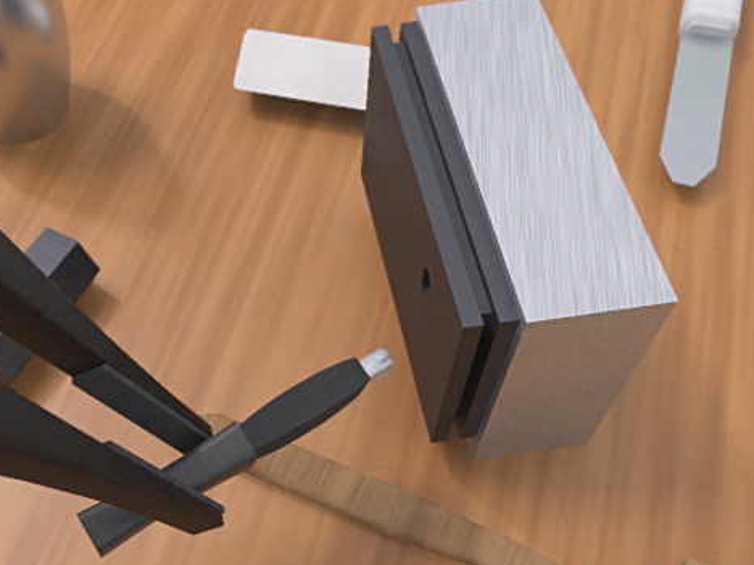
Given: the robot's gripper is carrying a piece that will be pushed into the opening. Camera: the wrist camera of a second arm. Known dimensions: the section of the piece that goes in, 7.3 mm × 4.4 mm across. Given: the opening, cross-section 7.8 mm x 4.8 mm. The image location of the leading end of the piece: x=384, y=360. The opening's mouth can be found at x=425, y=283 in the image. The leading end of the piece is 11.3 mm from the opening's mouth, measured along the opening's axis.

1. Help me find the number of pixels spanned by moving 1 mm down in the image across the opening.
5.1

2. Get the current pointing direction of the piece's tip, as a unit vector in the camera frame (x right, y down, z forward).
[0.84, -0.48, 0.25]

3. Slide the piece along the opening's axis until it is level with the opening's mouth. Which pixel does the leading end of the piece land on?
x=444, y=352

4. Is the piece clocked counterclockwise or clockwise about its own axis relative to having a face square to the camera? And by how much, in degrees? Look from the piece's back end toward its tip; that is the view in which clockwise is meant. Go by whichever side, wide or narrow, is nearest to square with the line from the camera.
counterclockwise, 9°

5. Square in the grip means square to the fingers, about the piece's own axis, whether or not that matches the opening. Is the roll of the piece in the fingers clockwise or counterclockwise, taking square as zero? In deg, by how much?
clockwise, 14°

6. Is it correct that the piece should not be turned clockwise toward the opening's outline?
Yes

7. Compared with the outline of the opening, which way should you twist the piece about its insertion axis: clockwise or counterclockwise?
Twist it counterclockwise.

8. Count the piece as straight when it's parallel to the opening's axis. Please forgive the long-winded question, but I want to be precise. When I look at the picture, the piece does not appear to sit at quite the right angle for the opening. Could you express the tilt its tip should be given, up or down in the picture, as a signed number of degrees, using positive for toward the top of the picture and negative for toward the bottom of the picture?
-20°

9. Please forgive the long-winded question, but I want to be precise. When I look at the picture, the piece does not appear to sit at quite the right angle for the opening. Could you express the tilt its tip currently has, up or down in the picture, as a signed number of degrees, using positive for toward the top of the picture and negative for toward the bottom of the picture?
+20°

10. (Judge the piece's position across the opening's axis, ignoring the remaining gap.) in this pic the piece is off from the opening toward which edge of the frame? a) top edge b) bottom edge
b

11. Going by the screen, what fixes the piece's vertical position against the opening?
Bring it higher

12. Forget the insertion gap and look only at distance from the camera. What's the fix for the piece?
Move it away from the camera.

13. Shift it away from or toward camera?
Away

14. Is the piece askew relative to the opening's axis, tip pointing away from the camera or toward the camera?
away

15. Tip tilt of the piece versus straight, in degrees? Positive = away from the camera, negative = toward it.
+16°
